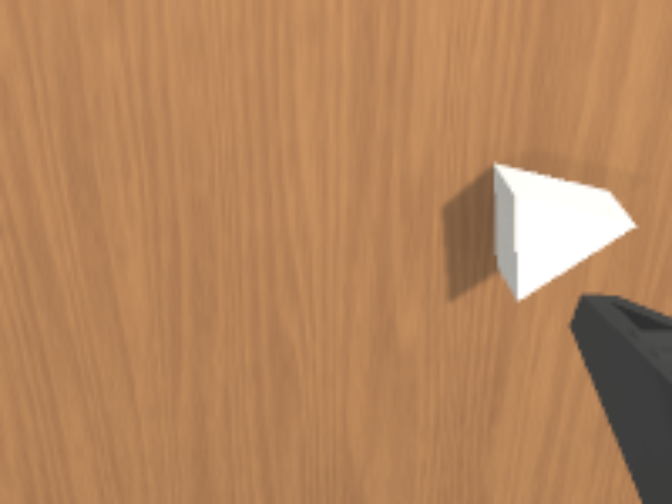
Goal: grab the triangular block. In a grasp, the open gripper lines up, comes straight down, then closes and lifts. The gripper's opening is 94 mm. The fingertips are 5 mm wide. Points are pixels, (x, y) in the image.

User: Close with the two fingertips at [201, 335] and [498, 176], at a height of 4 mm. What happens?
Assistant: A finger hits the triangular block on the way in.
